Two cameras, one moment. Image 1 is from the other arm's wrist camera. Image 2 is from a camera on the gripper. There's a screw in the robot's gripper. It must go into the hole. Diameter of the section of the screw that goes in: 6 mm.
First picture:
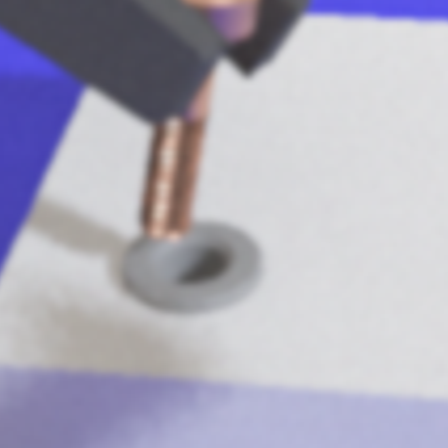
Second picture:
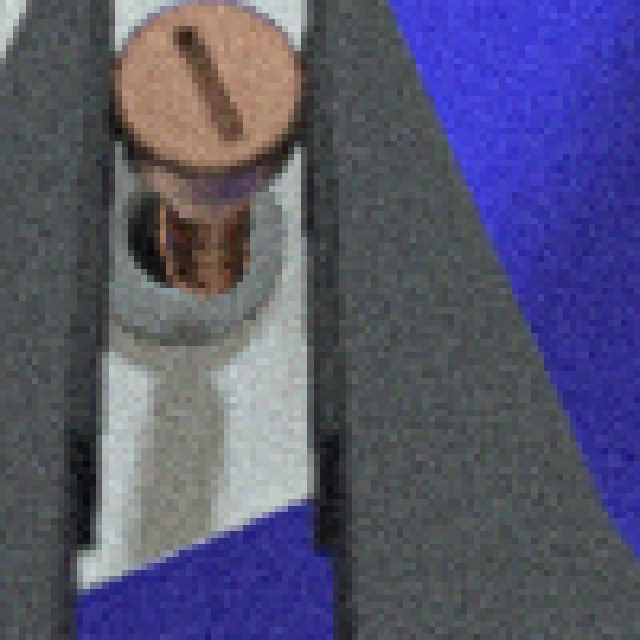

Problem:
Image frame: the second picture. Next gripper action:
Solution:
Tilt the screw's back end 9.1° right and 7.5° toward the bottom of the picture, pivoting on its leading end. Move the screw 1.2 mm left and 2.6 mm toward the top of the picture. Then push it straight in.
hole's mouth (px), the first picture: (192, 258)
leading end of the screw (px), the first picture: (163, 225)
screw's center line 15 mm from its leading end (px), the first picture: (182, 104)
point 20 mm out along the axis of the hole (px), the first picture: (180, 102)
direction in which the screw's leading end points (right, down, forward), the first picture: [-0.19, 0.84, 0.51]
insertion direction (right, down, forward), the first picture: [0.01, 0.82, 0.58]
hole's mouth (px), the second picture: (180, 234)
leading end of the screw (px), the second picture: (207, 258)
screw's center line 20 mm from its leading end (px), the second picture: (208, 149)
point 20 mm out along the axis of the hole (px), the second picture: (228, 166)
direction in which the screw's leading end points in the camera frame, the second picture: [-0.02, 0.38, 0.92]
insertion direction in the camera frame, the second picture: [-0.18, 0.25, 0.95]
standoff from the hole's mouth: 4.3 mm
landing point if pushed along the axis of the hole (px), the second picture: (197, 270)
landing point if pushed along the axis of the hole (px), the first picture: (166, 257)
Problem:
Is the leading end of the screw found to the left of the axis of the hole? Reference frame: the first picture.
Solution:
yes
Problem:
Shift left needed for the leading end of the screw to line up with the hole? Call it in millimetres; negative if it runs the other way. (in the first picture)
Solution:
-2.8
